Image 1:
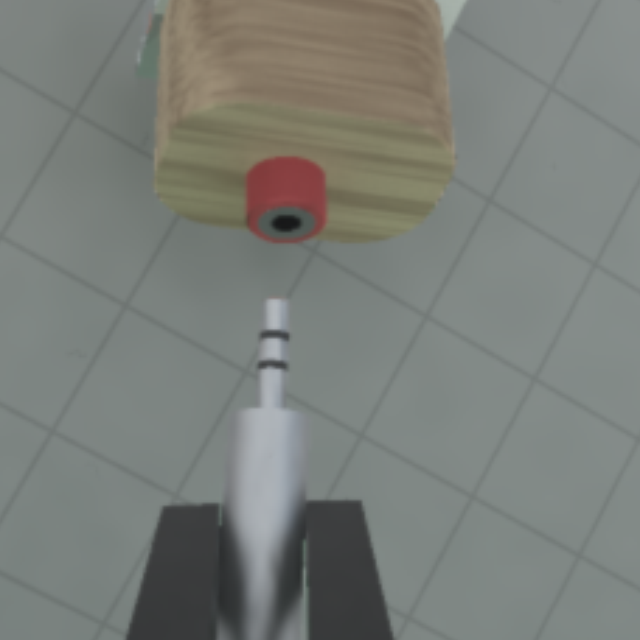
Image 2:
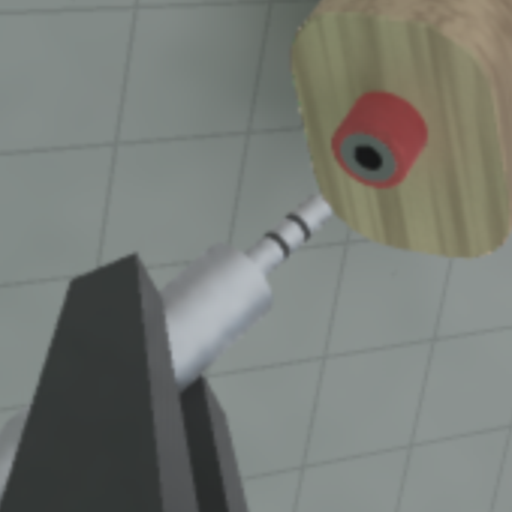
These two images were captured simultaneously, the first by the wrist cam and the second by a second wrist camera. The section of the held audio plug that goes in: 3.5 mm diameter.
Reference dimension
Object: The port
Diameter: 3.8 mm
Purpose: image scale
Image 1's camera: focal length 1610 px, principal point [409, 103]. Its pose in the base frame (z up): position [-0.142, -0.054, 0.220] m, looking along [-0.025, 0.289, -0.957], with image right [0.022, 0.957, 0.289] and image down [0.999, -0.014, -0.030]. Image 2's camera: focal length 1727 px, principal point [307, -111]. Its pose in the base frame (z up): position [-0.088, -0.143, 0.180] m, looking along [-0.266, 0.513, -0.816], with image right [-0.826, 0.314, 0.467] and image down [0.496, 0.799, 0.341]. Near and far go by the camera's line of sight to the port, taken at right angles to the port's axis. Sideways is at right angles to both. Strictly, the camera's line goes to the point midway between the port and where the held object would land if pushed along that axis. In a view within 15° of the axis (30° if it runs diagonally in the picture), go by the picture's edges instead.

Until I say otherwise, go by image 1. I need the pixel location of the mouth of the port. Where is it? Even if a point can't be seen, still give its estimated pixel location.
[286, 223]
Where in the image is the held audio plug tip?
[276, 299]
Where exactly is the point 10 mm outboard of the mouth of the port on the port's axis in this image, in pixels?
[287, 293]
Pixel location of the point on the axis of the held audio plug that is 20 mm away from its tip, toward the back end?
[266, 470]
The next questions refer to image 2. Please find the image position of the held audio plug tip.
[322, 205]
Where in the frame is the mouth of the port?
[368, 157]
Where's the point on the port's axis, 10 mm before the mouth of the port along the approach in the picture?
[332, 211]
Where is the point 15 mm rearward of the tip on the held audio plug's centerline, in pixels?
[233, 284]
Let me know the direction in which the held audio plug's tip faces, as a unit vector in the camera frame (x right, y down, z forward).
[0.64, -0.46, 0.61]
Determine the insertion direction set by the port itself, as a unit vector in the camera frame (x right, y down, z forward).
[0.43, -0.49, 0.76]
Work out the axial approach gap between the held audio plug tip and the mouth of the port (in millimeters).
10.5
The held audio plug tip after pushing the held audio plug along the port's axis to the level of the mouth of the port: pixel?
[360, 148]
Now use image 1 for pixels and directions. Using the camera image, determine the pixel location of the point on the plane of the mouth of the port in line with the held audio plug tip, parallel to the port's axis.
[275, 225]
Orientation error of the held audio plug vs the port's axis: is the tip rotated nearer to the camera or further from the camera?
Nearer
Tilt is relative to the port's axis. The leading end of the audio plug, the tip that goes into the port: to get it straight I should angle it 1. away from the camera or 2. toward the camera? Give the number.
1
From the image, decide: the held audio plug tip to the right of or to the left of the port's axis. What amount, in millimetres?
1.3 mm left
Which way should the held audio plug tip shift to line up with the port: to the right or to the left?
Right
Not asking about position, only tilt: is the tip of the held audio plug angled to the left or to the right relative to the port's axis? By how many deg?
4° right
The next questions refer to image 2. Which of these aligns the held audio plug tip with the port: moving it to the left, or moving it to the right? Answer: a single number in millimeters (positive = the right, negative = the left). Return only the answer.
1.3
